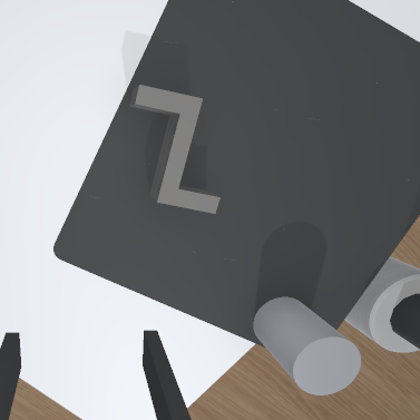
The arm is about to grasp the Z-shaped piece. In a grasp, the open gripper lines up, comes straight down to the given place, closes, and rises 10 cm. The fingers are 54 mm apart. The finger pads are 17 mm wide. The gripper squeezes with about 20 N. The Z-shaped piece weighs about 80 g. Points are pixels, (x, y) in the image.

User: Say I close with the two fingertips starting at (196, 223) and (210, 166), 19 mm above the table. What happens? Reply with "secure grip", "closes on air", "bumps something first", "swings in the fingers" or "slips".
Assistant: secure grip
